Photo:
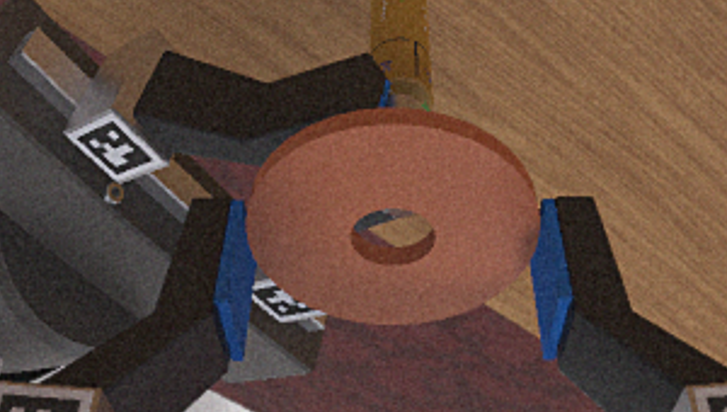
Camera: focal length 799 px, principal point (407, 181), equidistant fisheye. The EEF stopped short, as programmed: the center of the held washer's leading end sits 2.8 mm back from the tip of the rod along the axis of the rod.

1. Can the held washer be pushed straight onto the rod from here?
Yes. It's lined up and straight, so guide it straight on.
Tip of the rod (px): (401, 208)
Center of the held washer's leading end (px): (393, 219)
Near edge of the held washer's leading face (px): (391, 106)
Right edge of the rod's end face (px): (415, 207)
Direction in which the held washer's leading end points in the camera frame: [-0.01, -0.69, 0.72]
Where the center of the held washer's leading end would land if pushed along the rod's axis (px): (392, 207)
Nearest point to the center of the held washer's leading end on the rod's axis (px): (401, 220)
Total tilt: 0.3 degrees
